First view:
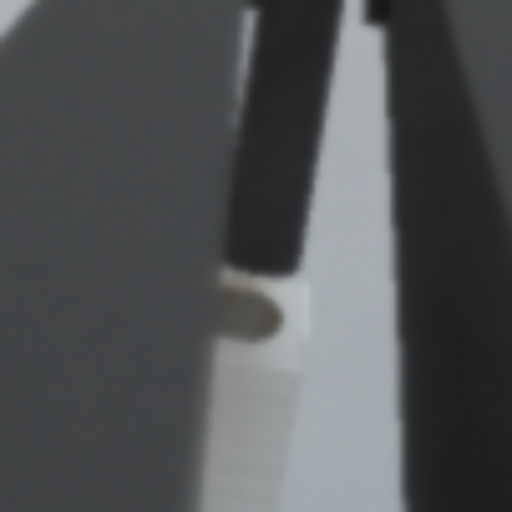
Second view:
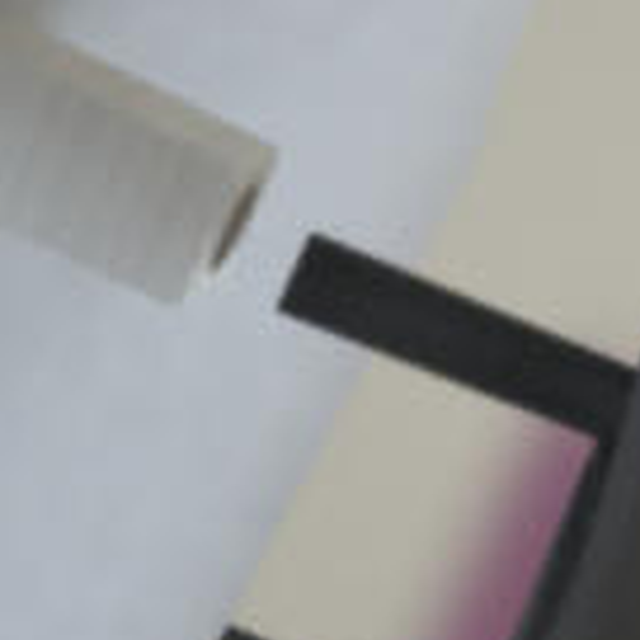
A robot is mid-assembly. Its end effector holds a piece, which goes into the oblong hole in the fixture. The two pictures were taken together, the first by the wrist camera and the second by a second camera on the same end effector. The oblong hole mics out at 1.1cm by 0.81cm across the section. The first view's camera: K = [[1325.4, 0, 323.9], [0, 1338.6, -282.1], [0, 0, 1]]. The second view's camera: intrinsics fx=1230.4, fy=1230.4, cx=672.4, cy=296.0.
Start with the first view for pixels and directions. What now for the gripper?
Tilt the piece's tail end 10° toward the viewer, pivoting on its tip. Move the piece 2 mm to the left. Then guide it straight in.

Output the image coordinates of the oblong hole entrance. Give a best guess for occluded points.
[236, 313]

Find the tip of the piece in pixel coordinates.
[258, 262]

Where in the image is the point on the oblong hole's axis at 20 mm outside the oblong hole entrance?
[261, 163]

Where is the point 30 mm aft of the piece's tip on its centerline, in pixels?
[300, 5]

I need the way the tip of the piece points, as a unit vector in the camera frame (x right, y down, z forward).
[-0.16, 0.98, 0.11]

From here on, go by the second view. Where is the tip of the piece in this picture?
[292, 270]

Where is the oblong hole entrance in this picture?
[234, 227]

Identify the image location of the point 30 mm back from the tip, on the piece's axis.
[547, 375]

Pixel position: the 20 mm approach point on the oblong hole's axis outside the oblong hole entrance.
[409, 312]

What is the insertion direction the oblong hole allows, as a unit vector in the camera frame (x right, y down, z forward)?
[-0.89, -0.44, -0.14]

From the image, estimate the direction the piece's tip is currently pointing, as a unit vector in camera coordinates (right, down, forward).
[-0.87, -0.39, -0.30]

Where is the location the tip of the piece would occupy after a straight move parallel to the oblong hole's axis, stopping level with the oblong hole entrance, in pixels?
[229, 240]

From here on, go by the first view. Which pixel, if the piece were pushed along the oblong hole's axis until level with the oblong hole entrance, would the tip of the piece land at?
[249, 314]
